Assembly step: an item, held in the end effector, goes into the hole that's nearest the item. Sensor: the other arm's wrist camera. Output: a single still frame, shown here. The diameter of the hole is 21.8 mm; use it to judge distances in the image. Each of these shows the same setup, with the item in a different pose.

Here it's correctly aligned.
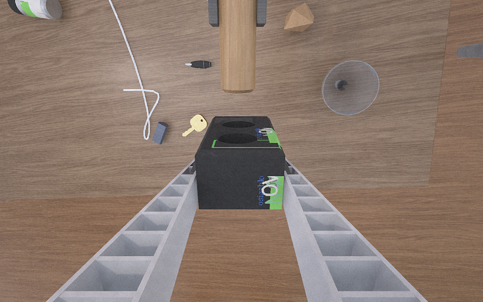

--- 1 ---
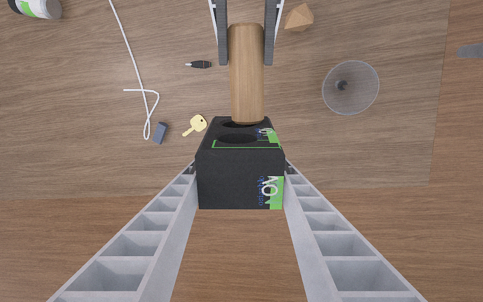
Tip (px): (248, 121)
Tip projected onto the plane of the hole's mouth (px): (248, 122)
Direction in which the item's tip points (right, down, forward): [0.04, 0.94, 0.33]
